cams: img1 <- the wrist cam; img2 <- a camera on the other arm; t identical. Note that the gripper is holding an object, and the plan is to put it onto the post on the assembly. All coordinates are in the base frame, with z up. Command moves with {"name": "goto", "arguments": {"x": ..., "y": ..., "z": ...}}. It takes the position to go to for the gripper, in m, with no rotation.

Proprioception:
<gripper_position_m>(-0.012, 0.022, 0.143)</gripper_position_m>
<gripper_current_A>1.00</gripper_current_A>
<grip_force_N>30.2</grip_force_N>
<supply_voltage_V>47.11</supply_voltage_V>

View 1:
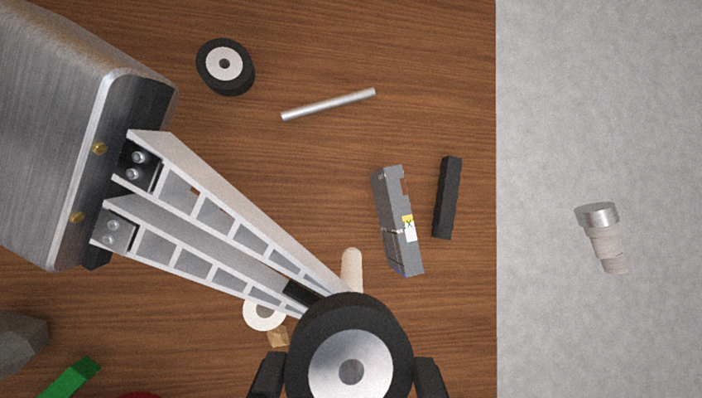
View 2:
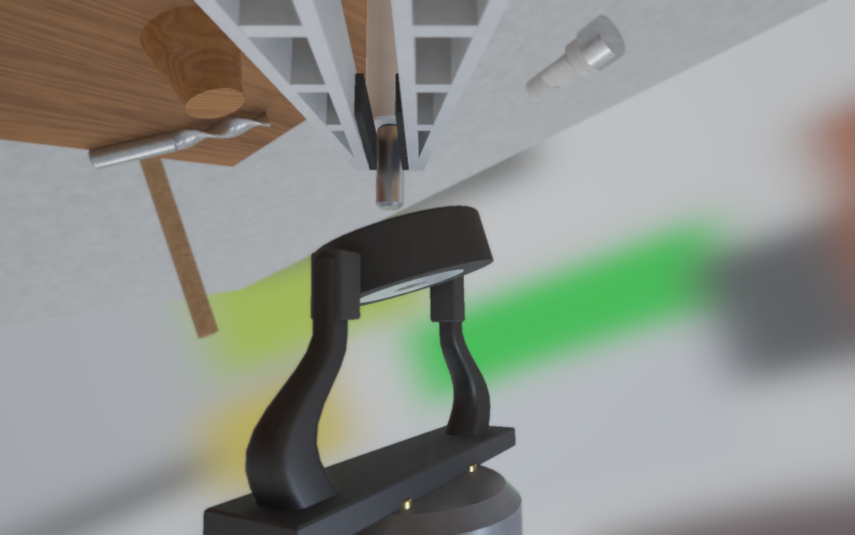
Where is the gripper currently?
(-0.012, 0.022, 0.143)
